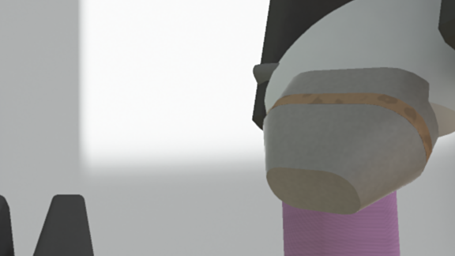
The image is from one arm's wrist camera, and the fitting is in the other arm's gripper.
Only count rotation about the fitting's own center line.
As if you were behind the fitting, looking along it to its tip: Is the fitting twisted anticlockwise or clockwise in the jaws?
anticlockwise
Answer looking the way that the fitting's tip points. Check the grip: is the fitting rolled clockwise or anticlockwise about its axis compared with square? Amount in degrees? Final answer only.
25° anticlockwise
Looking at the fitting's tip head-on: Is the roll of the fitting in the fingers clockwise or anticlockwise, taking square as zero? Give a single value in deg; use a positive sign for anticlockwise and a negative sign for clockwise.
-25
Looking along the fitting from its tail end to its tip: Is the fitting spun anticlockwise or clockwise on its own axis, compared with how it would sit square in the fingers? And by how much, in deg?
25° anticlockwise
